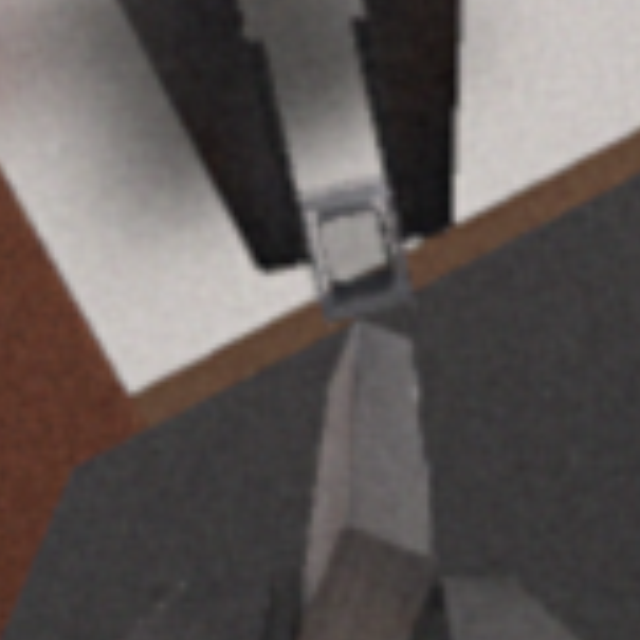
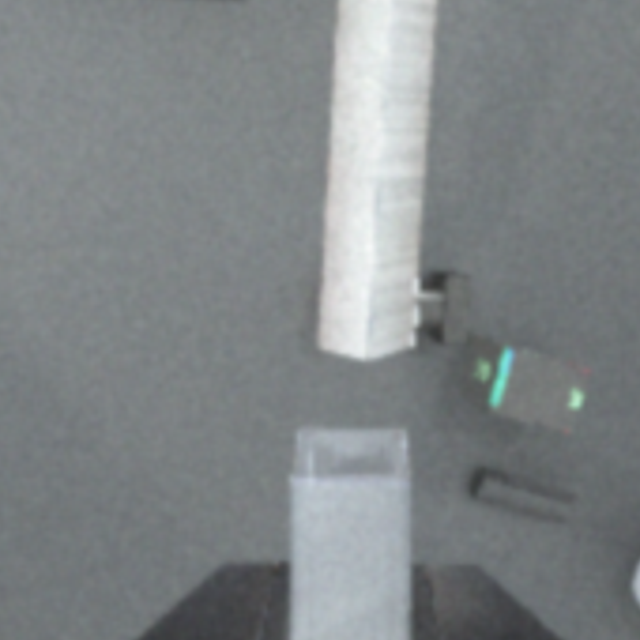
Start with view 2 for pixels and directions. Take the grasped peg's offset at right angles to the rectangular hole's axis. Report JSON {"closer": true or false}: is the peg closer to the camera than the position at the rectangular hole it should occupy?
{"closer": false}
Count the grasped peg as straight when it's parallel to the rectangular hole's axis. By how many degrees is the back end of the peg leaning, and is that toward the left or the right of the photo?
3°, toward the right.
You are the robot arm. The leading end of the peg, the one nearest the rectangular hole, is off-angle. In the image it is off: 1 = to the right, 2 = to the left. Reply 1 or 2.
2
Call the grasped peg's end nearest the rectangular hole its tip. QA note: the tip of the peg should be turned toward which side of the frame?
Right
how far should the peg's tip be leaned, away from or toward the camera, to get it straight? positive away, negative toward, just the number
+3°
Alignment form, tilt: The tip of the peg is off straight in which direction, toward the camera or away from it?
The tip is off straight by 3° toward the camera.
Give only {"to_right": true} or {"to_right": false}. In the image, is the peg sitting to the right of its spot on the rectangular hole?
{"to_right": true}
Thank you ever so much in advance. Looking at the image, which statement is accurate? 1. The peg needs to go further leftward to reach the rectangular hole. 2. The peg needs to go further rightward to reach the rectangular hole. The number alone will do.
1
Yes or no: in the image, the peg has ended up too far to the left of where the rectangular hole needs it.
No
